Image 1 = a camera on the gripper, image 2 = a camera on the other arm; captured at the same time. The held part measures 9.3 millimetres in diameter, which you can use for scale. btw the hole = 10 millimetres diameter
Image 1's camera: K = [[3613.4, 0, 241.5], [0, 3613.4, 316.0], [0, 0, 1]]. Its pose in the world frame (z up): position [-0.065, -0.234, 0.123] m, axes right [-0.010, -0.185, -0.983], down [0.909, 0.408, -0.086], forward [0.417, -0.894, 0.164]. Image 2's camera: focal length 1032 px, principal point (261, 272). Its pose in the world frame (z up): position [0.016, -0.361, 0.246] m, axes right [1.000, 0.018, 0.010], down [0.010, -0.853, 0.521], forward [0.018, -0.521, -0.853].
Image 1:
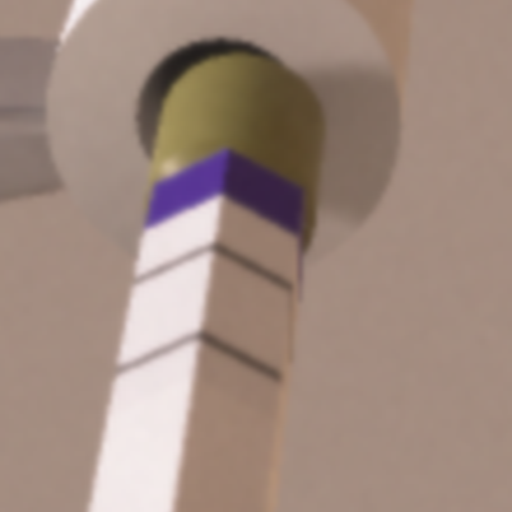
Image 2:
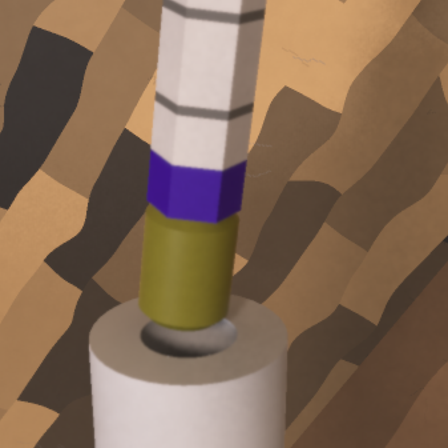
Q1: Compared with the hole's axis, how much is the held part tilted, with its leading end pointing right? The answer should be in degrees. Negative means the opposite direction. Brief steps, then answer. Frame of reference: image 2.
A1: Leading end at (182, 314)
30 mm back along its center line: (212, 21)
If it were straight, that would be at (177, 19)
The difference has a component of 35.0 px right
At about 11.02 px/mm, that's 35.0 / 11.02 = 3.2 mm
Its back end leans asin(3.2 / 30) = 6° that way, so its leading end points left
Final answer: -6
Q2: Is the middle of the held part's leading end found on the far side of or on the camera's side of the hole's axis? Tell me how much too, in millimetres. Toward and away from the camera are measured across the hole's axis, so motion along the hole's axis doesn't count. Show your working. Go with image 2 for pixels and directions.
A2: Image 2: leading end at (182, 314), hole at (188, 333)
Image 1: leading end at (244, 120), hole at (223, 120)
Let g be the gap along the axis, d the offset away from image 2's camera, and s the offset to the right in image 2
s ≈ -0.6 mm
In image 2 it looks 2.0 mm out along the axis: 0.88 g + 0.48 d = 2.0
In image 1 it looks 1.2 mm across the axis (right is positive): 0.97 d + 0.25 s = 1.2
Solving: g = 1.5 mm, d = 1.4 mm
Final answer: far side, 1.4 mm
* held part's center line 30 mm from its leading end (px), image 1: (201, 401)
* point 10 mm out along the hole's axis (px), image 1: (208, 187)
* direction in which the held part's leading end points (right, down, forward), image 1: [0.07, -0.51, 0.86]
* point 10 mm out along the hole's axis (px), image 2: (187, 244)
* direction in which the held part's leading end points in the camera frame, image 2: [-0.12, 0.90, 0.41]
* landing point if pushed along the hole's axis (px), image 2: (182, 327)
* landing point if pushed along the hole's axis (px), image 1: (246, 110)
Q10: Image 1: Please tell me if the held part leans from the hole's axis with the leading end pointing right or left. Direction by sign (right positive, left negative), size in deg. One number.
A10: -1
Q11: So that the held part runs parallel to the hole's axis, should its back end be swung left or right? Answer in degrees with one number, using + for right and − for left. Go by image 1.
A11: -1
